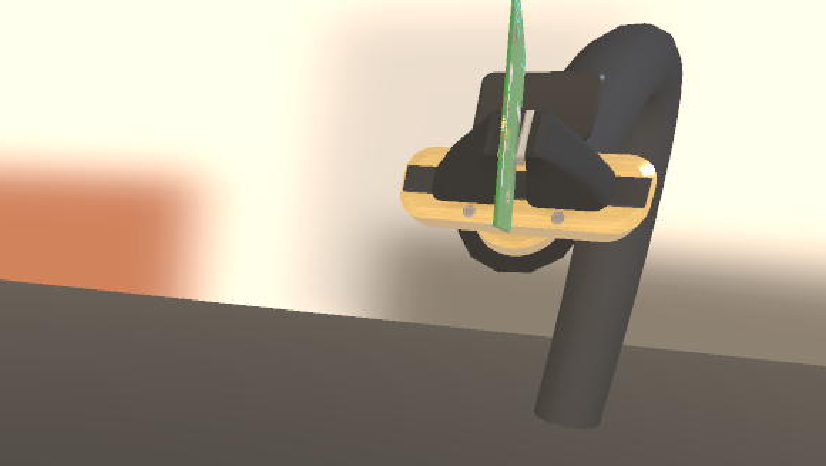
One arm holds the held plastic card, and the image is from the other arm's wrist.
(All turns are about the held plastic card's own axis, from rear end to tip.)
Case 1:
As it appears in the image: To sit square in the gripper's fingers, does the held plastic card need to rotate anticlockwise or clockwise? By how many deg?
clockwise, 7°
